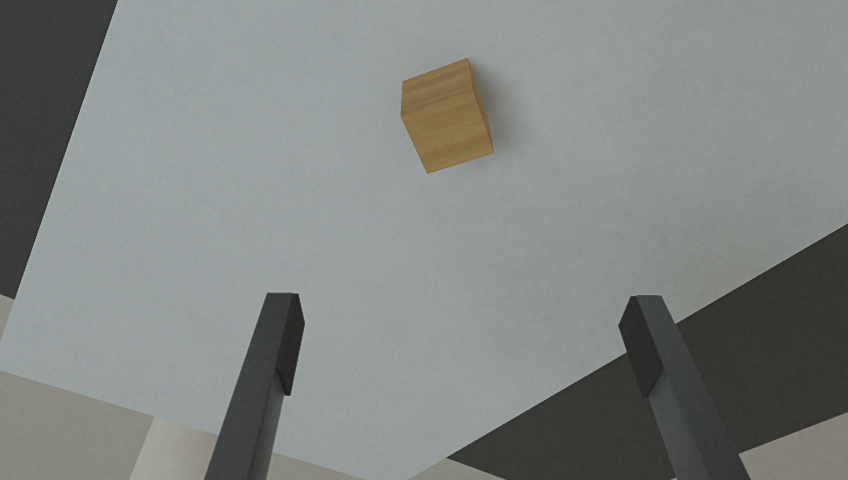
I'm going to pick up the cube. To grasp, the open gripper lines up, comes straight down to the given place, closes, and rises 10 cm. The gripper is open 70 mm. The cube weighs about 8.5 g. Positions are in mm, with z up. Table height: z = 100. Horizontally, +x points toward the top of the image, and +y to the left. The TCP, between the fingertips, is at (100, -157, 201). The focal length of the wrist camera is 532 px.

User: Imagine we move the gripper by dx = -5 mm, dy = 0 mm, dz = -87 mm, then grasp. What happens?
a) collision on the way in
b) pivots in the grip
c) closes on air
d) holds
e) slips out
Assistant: d

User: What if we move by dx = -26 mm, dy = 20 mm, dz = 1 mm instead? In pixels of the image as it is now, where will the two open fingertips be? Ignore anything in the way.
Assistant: (237, 376) and (517, 378)

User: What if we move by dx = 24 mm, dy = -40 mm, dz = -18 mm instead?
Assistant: (488, 167) and (816, 170)
